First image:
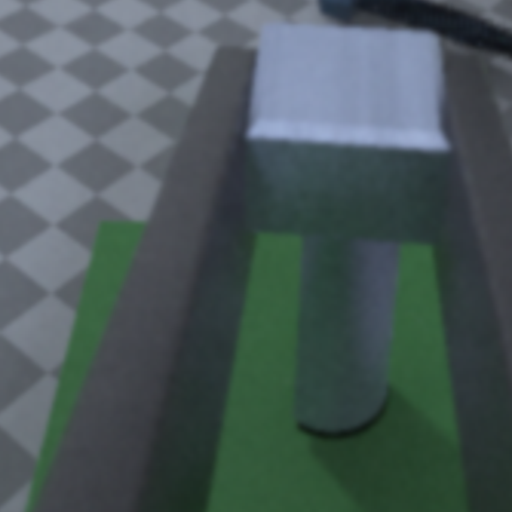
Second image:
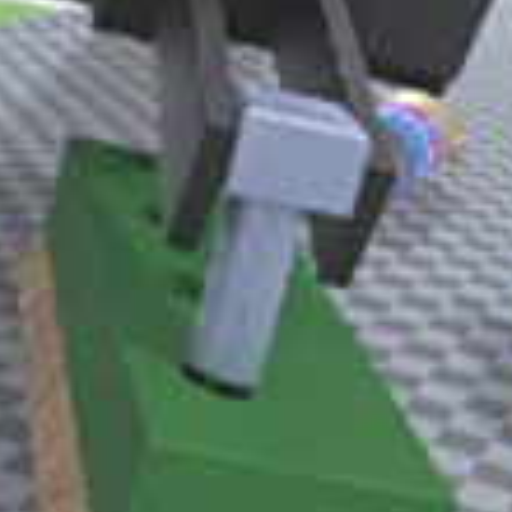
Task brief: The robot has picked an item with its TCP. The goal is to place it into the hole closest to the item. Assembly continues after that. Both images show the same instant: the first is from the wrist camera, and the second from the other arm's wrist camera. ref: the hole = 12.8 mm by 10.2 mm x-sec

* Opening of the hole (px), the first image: [331, 388]
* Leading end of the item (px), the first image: [328, 380]
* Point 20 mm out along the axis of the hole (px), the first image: [333, 247]
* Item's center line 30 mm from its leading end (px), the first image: [343, 158]
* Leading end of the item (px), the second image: [228, 366]
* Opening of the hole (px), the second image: [223, 380]
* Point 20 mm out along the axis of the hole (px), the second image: [262, 254]
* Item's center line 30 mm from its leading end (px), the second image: [280, 173]
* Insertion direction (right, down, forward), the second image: [-0.25, 0.85, 0.47]
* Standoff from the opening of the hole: 2.0 mm
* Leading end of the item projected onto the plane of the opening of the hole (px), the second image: [224, 378]
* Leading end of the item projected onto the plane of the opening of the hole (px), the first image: [328, 393]

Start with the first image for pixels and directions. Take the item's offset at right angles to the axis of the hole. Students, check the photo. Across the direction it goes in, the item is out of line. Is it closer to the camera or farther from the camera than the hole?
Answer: Closer

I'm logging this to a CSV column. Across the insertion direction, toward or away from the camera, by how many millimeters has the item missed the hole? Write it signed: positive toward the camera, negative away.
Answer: 0.7

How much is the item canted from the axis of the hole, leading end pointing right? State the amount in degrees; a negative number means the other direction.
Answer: -2

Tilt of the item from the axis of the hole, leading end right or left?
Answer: Left

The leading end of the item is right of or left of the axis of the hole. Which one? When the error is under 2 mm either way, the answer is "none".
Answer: none

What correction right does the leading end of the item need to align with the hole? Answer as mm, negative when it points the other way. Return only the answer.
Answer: +0.3

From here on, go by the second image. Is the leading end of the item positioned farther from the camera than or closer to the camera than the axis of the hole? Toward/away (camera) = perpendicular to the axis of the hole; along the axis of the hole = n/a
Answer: Farther
